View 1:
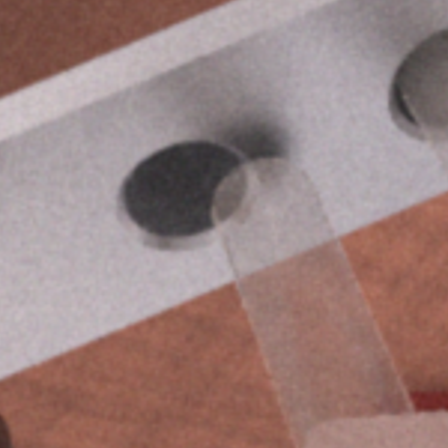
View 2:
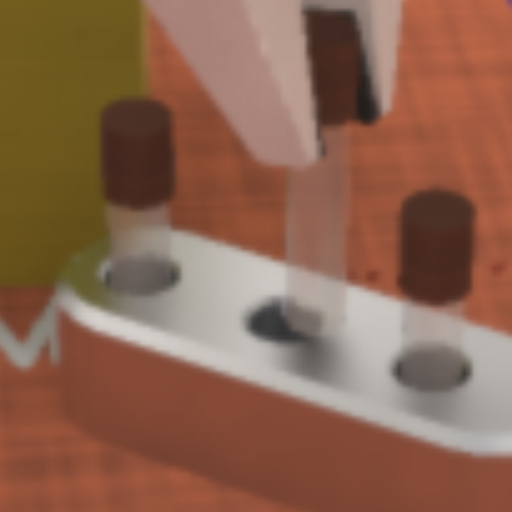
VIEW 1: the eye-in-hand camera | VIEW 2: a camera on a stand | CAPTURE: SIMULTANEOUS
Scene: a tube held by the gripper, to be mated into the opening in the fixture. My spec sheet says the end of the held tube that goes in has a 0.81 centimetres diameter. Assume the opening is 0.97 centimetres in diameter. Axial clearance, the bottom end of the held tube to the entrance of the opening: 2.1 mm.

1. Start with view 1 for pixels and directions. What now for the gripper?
Move the tube 5 mm to the left. Then slide it straight in.
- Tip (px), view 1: [260, 195]
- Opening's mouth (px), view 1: [188, 197]
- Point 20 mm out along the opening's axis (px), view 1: [256, 393]
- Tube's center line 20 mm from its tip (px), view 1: [339, 392]
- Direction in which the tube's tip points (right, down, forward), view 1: [-0.29, -0.72, 0.63]
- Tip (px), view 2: [314, 320]
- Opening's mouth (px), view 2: [283, 319]
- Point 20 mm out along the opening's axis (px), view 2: [284, 194]
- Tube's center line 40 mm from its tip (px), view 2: [319, 60]
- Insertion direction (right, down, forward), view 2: [-0.07, 0.80, 0.60]
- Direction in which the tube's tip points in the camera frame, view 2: [-0.07, 0.80, 0.60]
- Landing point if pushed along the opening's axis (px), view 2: [314, 333]
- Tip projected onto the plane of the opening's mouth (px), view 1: [253, 177]

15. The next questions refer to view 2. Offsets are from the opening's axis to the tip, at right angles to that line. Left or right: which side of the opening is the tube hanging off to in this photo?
right
